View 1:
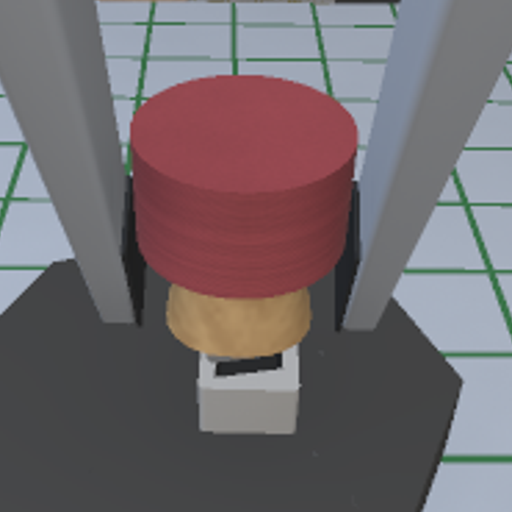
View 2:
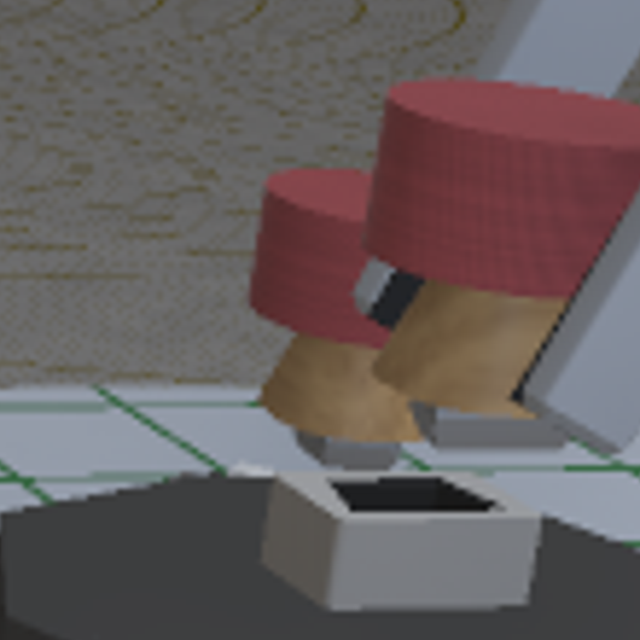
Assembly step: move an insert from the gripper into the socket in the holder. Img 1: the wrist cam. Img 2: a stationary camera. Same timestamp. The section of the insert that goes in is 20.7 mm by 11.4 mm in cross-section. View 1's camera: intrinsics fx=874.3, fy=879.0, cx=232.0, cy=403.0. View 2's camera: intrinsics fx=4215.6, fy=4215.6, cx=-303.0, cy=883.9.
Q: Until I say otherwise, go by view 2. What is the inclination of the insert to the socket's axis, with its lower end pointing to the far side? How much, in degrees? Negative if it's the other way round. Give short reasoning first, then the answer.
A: If it were straight, the insert would be seen about 75° from end-on
It's seen about 75° from end-on
Its tail end leans 75 - 75 = 0°
Answer: 0
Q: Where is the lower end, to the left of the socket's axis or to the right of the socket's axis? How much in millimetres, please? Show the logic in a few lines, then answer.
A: Lower end at x=479, y=439, socket at x=407, y=494
Gap along the axis ≈ 7.9 mm
Pushed straight in, it lands at x=468, y=499
Its miss has a component of 61.1 px right
Scale that way ≈ 8.04 px/mm
Offset = 61.1 / 8.04 = 7.6 mm
Answer: 7.6 mm right
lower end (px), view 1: x=238, y=333
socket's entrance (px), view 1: x=249, y=340
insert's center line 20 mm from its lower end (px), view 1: x=240, y=244
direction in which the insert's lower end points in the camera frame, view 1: [-0.02, 0.71, 0.70]
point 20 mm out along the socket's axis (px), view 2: x=434, y=340
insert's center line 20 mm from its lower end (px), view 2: x=508, y=284
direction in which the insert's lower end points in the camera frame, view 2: [-0.11, 0.92, 0.37]
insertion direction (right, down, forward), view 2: [-0.10, 0.92, 0.38]
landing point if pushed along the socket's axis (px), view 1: x=237, y=364
